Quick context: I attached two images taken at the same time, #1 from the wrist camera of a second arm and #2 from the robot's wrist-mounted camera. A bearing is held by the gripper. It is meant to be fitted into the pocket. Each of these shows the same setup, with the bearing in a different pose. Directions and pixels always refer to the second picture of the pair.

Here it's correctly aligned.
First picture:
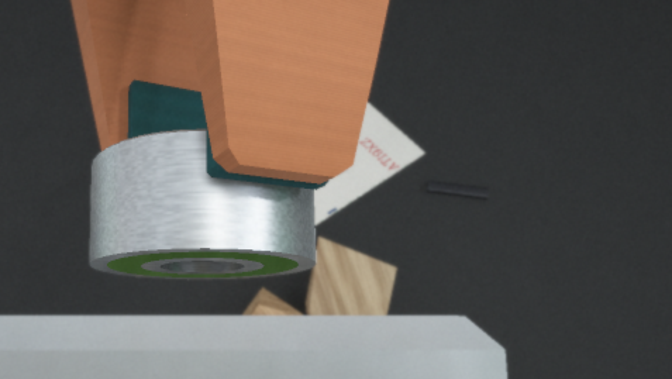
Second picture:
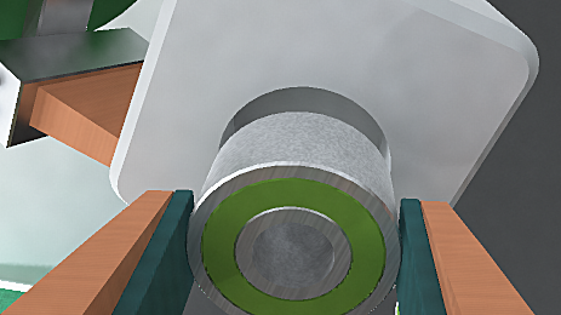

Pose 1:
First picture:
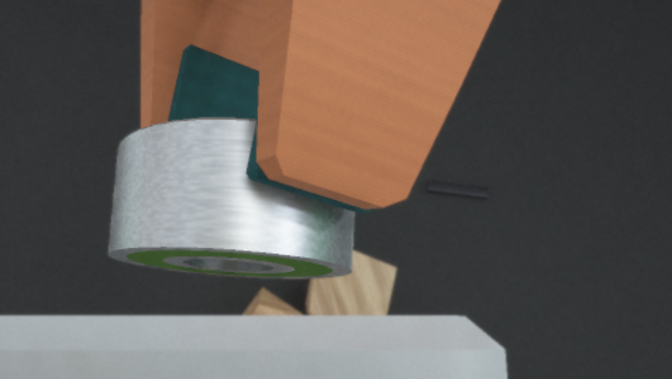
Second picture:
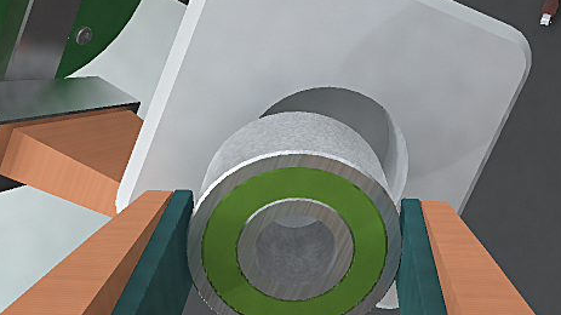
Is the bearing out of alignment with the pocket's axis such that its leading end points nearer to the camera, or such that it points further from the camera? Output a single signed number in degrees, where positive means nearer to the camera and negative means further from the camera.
+3

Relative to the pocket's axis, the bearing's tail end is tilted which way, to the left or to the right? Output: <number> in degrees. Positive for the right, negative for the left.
-4

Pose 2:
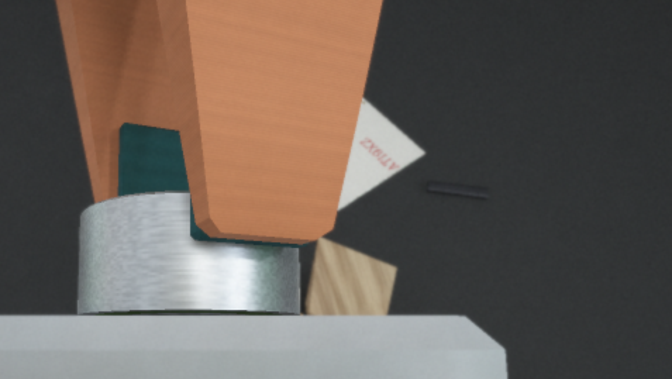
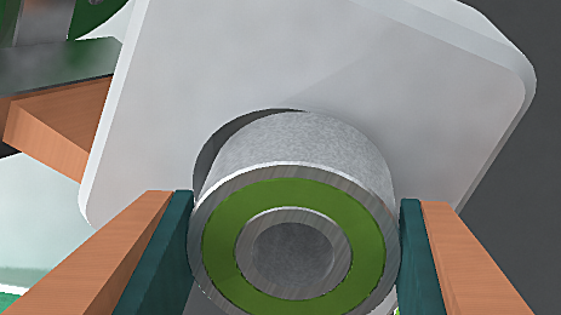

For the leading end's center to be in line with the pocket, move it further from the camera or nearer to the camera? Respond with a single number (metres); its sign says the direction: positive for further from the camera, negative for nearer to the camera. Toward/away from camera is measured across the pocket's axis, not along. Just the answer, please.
+0.0010

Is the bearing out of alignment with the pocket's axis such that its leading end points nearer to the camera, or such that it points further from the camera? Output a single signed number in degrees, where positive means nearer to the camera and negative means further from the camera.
0

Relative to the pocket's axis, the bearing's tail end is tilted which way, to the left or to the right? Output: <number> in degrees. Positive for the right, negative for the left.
0
